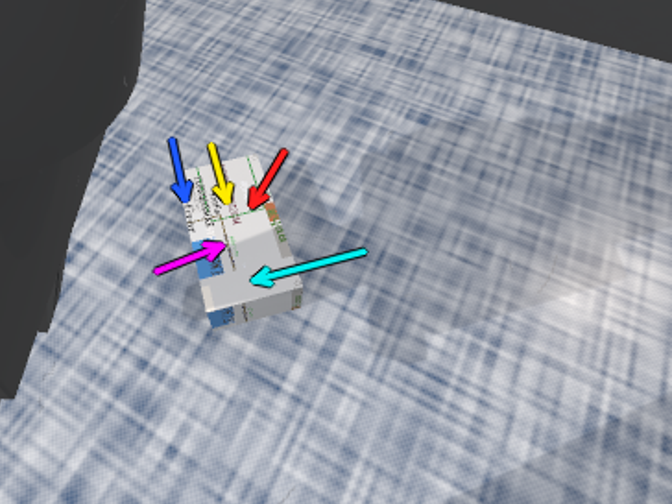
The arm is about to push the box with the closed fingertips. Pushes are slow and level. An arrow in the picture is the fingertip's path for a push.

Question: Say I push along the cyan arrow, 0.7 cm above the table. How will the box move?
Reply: It slides, and turns clockwise by about 25° (seen from above).
